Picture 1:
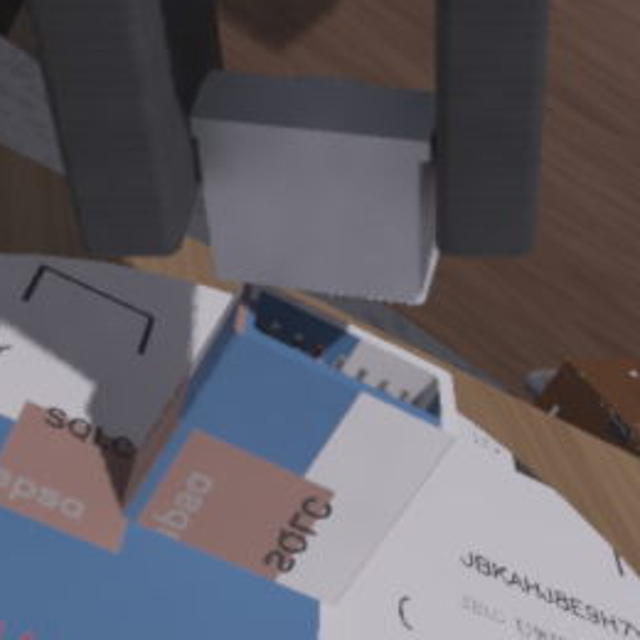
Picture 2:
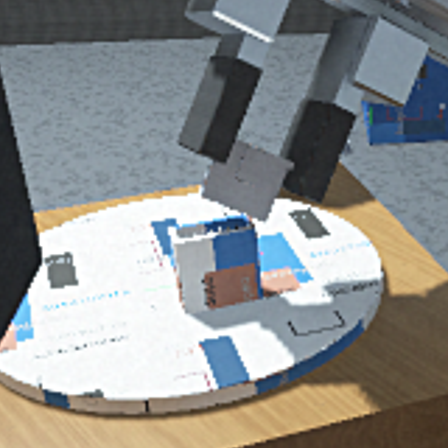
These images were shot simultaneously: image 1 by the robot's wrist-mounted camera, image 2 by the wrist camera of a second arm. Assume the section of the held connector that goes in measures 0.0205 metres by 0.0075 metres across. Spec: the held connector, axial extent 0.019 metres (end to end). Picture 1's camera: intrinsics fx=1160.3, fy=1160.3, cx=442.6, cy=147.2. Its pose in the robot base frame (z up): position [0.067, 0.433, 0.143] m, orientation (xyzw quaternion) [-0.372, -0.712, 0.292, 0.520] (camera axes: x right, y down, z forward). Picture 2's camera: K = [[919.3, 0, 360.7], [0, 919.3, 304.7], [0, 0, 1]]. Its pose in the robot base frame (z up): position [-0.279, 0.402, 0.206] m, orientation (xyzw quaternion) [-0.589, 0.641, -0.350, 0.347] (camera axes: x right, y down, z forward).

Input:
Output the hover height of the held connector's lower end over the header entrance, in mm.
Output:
6

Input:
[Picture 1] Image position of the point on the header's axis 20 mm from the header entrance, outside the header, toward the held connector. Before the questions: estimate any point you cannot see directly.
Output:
[457, 192]

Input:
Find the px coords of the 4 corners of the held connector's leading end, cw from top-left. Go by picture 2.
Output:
[197, 194], [263, 221], [266, 224], [199, 196]

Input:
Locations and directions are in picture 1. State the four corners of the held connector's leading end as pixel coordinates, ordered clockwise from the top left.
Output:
[239, 232], [438, 256], [423, 307], [214, 281]

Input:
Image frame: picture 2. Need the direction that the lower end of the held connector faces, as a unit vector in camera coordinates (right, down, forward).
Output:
[-0.39, 0.92, 0.10]

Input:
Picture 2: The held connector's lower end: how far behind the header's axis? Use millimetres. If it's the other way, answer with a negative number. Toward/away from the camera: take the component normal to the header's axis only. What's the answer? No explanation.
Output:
-2

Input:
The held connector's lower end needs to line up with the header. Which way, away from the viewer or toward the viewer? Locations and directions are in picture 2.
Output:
away

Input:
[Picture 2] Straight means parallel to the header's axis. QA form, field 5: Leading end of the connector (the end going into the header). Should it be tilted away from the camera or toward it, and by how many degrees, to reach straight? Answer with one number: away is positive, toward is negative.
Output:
21°

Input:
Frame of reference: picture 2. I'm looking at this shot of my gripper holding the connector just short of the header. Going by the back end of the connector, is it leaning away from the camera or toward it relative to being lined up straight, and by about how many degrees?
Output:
Away from the camera, 21°

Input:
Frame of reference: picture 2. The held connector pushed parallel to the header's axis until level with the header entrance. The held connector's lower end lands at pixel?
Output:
[234, 227]

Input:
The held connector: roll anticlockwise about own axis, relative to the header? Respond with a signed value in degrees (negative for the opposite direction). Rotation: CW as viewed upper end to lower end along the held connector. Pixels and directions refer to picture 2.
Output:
-10

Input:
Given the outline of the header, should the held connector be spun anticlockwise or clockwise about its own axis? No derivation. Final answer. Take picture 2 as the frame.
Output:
anticlockwise

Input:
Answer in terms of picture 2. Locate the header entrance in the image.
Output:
[211, 227]

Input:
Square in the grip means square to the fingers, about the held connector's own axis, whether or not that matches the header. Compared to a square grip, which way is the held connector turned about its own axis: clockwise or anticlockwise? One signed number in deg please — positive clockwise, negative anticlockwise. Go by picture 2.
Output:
10

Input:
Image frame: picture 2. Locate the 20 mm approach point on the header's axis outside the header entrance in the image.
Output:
[203, 163]

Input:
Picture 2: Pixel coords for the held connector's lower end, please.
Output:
[231, 209]

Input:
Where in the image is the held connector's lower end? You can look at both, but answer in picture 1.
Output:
[327, 268]

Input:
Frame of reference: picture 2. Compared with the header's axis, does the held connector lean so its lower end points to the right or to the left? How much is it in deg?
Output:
28° left

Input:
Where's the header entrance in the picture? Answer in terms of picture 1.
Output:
[350, 353]

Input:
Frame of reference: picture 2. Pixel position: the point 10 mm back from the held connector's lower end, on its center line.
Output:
[244, 176]

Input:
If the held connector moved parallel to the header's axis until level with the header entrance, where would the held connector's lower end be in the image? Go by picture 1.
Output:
[298, 314]

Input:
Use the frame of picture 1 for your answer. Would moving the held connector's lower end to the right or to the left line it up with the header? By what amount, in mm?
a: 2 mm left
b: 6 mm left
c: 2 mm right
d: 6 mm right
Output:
d
